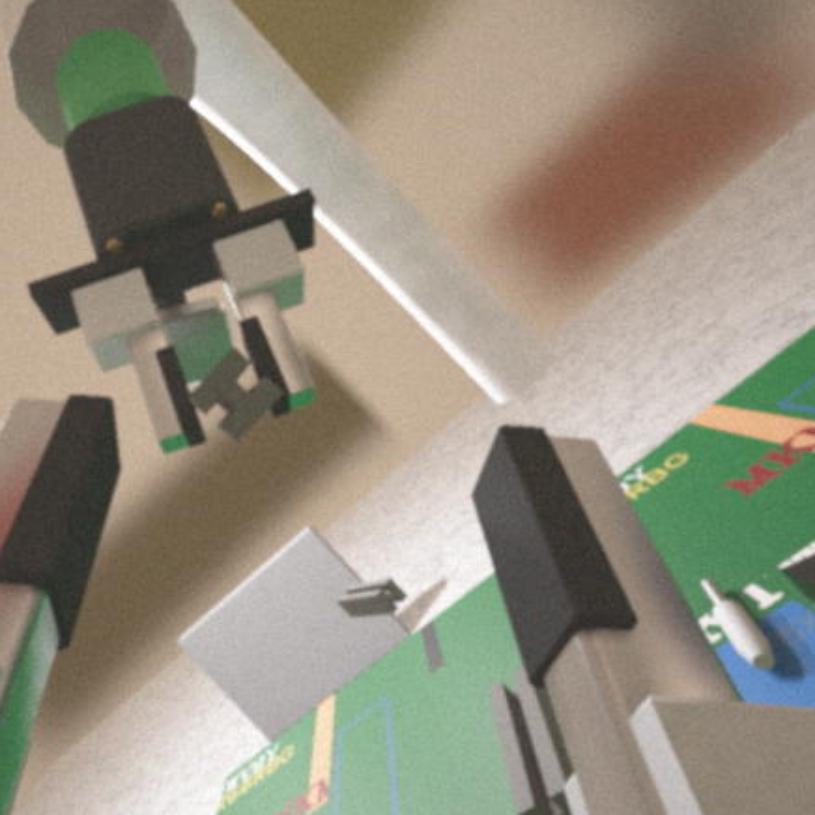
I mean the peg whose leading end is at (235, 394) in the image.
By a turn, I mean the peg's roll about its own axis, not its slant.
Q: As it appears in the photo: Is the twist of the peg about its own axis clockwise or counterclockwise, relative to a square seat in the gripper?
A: Counterclockwise
